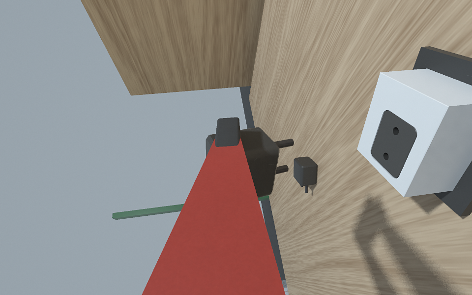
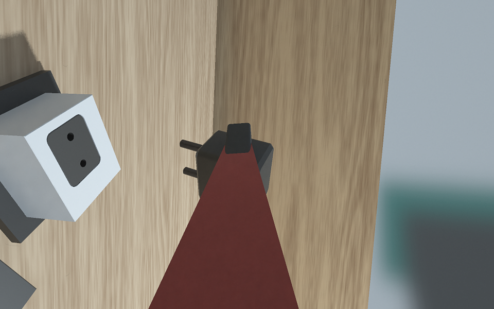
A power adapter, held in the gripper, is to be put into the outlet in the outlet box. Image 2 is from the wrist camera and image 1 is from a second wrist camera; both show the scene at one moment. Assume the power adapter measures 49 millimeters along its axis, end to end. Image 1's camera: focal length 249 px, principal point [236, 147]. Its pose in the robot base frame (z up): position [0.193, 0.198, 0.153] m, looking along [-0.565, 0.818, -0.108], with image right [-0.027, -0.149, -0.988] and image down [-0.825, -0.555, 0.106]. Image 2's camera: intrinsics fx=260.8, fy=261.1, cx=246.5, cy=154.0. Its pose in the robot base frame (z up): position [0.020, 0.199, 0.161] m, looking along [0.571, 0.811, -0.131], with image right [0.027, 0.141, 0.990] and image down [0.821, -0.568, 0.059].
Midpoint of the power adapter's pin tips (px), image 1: [289, 155]
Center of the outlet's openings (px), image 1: [390, 144]
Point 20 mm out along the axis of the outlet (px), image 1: [361, 147]
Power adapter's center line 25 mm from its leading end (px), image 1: [252, 163]
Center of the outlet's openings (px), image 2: [77, 150]
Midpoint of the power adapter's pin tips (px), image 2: [182, 157]
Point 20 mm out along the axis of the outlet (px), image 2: [108, 152]
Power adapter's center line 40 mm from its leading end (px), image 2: [248, 177]
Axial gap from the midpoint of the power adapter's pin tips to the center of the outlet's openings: 66 mm
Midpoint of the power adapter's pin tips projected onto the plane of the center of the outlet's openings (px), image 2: [77, 150]
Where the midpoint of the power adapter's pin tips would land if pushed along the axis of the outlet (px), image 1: [390, 144]

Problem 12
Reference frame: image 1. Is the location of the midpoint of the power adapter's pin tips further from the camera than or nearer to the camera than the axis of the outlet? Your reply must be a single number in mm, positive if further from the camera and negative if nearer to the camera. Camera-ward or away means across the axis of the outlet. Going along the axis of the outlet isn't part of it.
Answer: 0

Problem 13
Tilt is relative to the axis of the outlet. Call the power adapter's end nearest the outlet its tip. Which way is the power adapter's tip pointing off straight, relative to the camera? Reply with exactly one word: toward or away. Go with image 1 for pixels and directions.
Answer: away

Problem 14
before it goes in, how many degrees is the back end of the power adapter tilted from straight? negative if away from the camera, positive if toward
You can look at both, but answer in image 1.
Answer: +14°
